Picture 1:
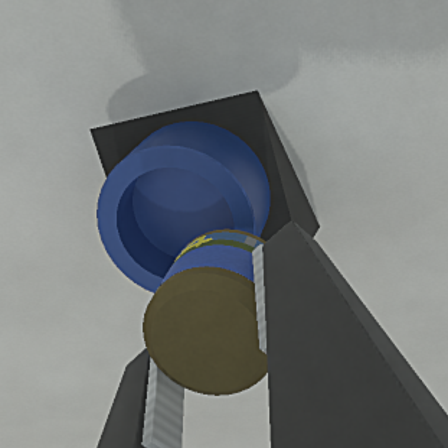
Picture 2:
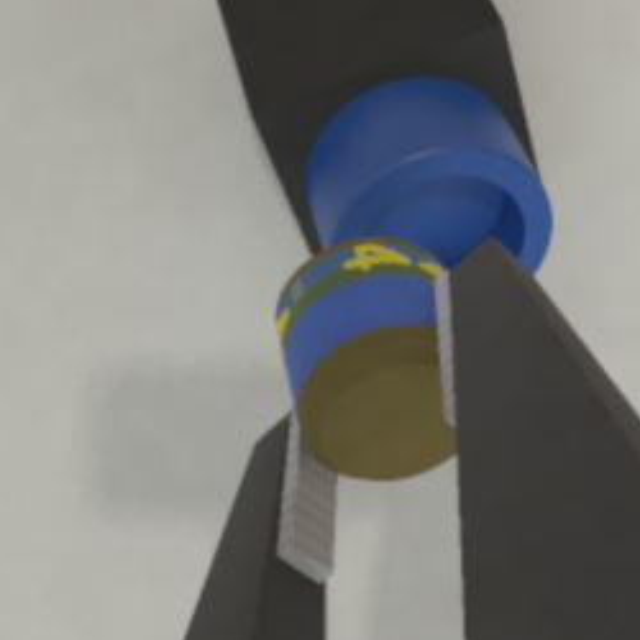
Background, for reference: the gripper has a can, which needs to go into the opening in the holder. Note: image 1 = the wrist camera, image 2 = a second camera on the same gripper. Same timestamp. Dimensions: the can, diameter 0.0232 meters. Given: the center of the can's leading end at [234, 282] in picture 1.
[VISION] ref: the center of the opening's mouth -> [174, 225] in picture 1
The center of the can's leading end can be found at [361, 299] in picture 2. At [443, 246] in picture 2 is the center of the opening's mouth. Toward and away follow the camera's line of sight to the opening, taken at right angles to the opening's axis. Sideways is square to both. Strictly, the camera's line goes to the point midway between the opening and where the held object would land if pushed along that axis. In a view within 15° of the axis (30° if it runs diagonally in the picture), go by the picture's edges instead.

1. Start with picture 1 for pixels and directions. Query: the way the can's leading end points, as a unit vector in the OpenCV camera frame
[0.15, -0.41, 0.90]

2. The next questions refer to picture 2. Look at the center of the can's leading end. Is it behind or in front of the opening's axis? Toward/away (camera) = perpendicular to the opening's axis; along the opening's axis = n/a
In front

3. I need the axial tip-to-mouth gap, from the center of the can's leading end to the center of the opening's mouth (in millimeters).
14 mm

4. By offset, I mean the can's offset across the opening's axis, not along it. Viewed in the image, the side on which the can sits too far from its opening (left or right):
Left

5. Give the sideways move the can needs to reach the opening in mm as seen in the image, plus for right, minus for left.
+13 mm

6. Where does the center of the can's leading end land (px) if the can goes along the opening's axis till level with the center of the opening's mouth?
[340, 234]

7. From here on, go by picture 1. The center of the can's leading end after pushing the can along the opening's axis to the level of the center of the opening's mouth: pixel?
[247, 252]

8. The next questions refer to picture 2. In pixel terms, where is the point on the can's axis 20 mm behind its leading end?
[394, 403]

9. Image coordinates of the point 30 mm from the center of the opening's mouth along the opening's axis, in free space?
[503, 386]

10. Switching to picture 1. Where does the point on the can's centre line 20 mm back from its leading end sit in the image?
[211, 331]

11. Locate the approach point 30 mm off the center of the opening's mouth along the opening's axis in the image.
[131, 287]
